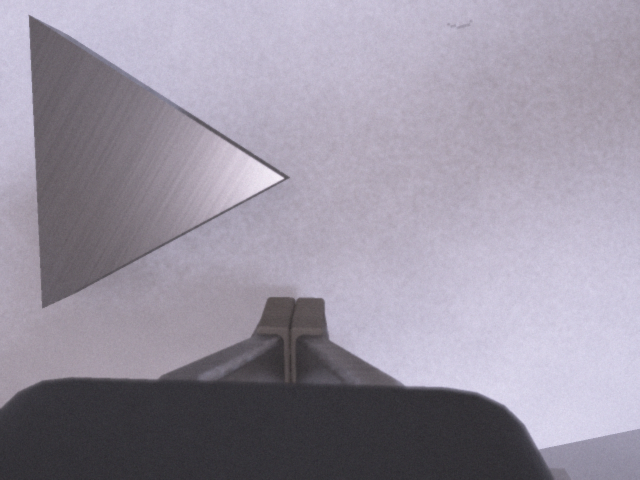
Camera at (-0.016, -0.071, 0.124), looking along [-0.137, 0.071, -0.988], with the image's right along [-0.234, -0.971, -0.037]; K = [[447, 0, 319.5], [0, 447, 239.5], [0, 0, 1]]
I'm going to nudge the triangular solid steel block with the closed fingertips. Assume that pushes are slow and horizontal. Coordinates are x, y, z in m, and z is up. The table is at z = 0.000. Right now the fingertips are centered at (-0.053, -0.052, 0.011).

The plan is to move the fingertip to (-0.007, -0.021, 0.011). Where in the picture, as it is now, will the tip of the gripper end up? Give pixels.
(135, 185)

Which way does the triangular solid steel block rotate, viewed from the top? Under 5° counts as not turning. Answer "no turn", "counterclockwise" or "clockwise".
no turn
